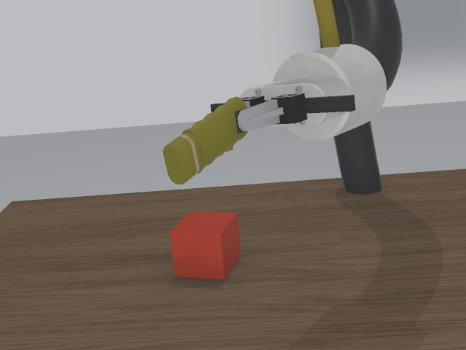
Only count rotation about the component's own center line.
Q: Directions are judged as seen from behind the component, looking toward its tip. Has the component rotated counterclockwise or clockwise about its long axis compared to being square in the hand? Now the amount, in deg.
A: 7° counterclockwise
